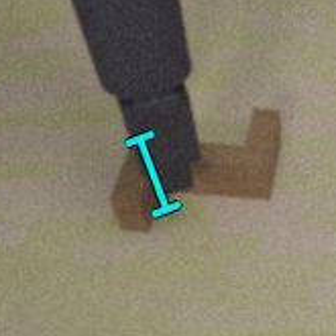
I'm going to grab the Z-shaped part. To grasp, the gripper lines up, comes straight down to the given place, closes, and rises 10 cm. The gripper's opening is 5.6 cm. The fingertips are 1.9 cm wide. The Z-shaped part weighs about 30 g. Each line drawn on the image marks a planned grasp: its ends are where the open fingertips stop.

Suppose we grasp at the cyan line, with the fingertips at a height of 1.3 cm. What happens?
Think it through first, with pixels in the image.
Open fingertips: (139, 138) and (166, 209)
Way in: clear.
The fingers overlap it by 1.2 cm from their tips.
Width at the pads: 3.9 cm
Once gripped, the pads press on it about 20° from head-on.
Weight: about 30 g
Center of mass: (202, 168), 2.9 cm horizontally from the middle of where it's gripped
The pads can hold that.
Answer: It's held firmly, and lifts cleanly.
